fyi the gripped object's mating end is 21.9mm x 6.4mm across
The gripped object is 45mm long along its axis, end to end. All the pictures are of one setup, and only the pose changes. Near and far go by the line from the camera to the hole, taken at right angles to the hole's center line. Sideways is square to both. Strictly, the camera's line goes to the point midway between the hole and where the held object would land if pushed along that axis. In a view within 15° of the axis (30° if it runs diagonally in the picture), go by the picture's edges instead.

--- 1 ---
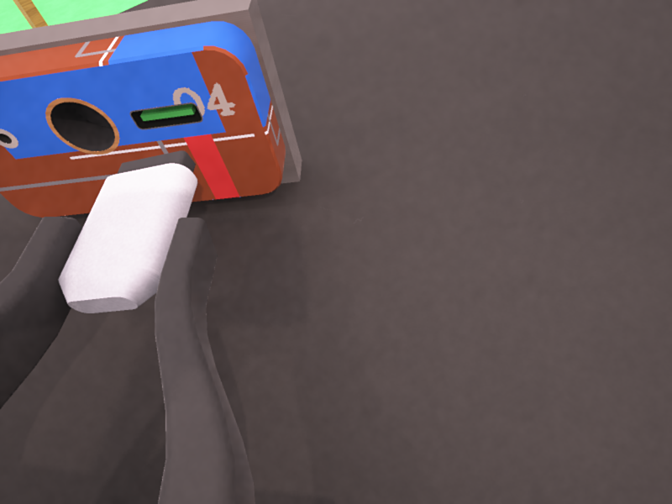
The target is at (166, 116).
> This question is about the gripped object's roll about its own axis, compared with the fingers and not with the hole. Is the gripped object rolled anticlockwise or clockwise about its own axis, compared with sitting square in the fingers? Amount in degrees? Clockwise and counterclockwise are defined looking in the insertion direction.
17° anticlockwise

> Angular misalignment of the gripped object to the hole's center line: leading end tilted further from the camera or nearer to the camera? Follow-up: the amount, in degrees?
5° nearer

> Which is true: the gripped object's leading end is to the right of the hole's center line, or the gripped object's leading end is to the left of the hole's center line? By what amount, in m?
0.0030 m right

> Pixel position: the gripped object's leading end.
(158, 164)

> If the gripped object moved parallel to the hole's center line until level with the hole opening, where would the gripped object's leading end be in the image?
(178, 115)

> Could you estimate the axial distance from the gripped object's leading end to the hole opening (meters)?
0.0235

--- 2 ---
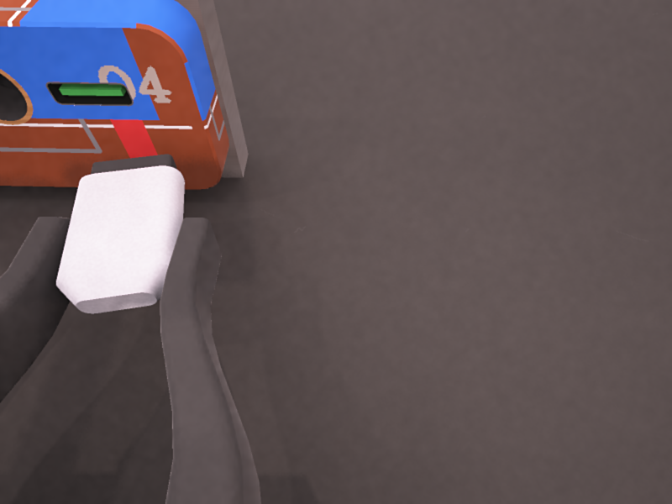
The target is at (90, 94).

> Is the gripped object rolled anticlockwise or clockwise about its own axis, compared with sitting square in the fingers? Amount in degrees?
0°

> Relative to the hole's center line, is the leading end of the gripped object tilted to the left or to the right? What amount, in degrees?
9° left

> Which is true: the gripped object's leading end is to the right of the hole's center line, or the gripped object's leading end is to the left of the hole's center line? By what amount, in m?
0.0178 m right

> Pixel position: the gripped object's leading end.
(135, 165)

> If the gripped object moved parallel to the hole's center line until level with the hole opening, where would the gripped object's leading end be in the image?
(149, 133)

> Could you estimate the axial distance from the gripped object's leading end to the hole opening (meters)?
0.0143

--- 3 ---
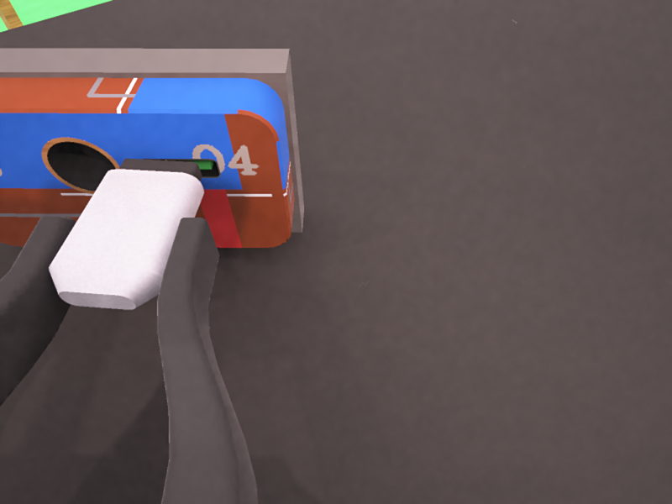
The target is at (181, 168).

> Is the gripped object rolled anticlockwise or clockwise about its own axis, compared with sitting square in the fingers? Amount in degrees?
0°

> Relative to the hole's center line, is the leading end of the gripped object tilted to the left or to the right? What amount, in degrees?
4° right

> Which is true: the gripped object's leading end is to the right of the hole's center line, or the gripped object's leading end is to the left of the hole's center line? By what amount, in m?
0.0044 m left

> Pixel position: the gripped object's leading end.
(163, 168)

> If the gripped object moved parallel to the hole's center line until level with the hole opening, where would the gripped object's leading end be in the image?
(166, 162)

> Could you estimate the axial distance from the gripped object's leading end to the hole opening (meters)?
0.0027

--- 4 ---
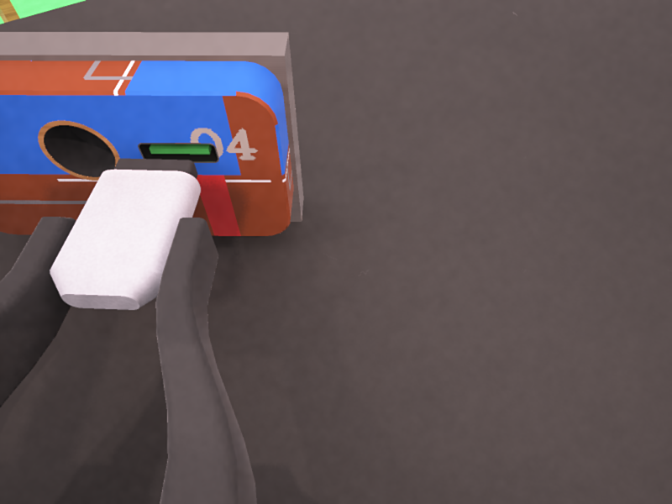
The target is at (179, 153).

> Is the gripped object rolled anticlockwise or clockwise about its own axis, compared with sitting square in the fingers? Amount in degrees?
0°

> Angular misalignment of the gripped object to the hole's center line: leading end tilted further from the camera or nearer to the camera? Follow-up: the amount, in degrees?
2° nearer

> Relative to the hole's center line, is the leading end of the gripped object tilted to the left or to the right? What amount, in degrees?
1° right

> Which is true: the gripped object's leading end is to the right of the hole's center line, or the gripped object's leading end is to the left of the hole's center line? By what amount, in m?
0.0037 m left

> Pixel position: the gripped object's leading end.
(159, 167)

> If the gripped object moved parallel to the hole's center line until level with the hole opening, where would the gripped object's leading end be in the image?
(163, 155)

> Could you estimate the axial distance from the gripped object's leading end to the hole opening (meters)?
0.0052

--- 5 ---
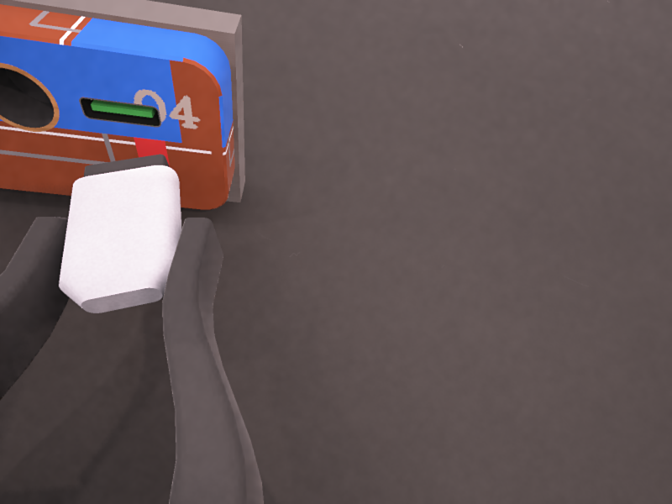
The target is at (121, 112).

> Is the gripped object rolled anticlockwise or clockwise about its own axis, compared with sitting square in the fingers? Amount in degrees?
1° clockwise

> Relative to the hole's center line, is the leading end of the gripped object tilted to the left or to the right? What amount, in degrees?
14° left

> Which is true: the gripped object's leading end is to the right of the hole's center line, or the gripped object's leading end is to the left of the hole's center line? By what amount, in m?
0.0084 m right

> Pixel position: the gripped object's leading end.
(128, 167)

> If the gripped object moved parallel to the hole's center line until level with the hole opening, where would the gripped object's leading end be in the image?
(146, 132)

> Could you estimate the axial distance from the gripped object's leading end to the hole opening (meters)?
0.0174
